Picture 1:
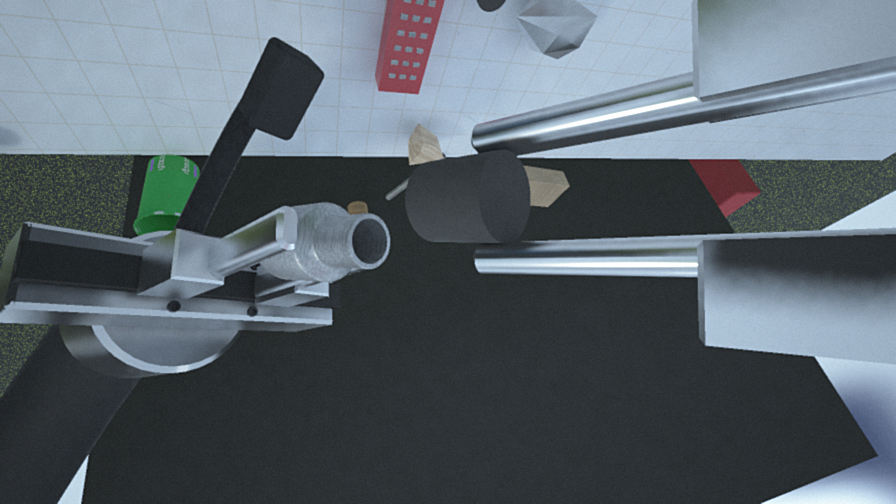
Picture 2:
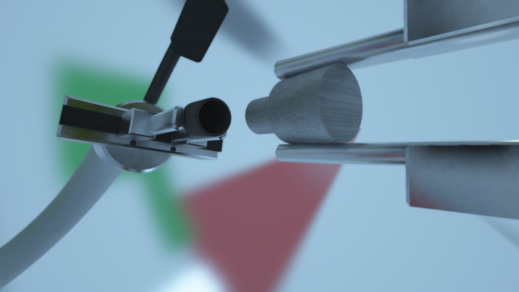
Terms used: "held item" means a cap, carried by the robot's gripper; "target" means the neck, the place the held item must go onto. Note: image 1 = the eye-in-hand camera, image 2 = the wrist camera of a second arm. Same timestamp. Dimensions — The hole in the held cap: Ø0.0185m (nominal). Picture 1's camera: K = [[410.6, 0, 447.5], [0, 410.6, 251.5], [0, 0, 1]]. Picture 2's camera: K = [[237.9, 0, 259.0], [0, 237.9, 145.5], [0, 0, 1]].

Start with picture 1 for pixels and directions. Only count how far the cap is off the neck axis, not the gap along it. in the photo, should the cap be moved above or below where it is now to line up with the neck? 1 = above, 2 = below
2
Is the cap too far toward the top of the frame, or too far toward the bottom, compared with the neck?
Too far toward the top
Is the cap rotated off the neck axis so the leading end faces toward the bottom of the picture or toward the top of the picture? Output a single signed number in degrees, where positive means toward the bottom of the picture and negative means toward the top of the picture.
-1.6
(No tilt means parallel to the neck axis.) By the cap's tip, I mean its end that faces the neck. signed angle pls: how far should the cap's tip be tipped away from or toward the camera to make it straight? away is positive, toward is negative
-3.4°
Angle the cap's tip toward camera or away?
toward
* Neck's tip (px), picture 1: (370, 241)
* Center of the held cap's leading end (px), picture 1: (434, 201)
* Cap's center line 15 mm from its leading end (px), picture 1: (477, 198)
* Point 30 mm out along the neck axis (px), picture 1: (444, 239)
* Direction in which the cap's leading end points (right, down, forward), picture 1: [-0.74, -0.03, 0.67]
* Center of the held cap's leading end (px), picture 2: (214, 117)
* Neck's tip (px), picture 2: (258, 116)
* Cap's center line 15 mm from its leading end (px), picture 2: (203, 118)
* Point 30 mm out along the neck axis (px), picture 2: (226, 121)
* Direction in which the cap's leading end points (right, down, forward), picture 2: [0.60, 0.05, -0.80]
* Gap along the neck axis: 26.5 mm
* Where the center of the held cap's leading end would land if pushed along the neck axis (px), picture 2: (242, 111)
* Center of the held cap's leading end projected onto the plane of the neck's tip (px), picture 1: (370, 208)
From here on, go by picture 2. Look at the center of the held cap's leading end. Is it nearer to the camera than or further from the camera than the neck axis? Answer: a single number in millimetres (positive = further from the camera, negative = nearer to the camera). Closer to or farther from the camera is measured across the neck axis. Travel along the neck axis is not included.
-9.5
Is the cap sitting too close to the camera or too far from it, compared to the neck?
Too close
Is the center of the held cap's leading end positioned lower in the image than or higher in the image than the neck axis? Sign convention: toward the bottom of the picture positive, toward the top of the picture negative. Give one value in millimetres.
-3.9
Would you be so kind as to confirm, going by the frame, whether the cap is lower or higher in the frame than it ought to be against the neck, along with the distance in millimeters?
Higher, 3.9 mm
